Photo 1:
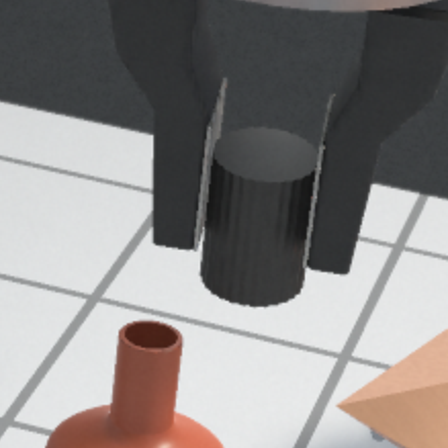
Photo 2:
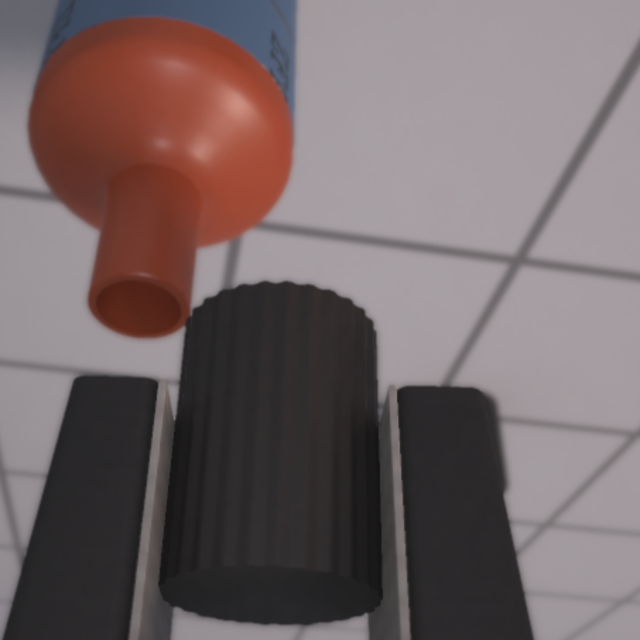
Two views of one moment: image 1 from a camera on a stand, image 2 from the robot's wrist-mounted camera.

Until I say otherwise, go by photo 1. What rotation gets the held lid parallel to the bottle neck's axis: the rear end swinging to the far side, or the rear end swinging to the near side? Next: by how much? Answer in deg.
far side, 5.3°

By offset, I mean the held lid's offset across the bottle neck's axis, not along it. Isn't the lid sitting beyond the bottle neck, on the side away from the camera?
Yes

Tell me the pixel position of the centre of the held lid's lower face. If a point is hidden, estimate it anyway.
[251, 278]

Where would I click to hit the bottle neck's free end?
[151, 335]

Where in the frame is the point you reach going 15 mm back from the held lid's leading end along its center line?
[260, 200]

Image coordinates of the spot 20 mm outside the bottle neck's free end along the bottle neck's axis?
[163, 227]

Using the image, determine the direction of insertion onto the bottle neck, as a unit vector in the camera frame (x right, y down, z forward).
[-0.10, 0.87, 0.48]

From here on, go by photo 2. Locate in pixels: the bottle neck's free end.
[138, 308]

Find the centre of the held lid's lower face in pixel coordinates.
[280, 337]

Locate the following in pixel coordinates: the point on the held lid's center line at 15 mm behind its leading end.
[273, 494]

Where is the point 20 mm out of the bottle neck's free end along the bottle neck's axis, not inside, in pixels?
[113, 480]

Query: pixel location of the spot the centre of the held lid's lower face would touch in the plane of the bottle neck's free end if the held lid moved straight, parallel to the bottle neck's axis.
[282, 260]

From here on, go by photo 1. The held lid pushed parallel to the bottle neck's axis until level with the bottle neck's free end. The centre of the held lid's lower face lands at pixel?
[245, 327]

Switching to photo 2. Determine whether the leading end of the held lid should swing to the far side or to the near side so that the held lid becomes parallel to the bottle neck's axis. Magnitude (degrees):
far side, 5.4°

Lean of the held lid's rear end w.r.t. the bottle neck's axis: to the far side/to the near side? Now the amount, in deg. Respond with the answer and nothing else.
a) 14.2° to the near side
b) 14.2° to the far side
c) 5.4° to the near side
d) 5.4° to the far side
d

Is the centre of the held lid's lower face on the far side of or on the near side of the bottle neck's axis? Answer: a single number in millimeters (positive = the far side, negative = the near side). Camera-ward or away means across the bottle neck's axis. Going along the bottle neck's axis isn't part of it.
-9.4

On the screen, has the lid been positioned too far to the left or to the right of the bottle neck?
It has been positioned too far to the right.
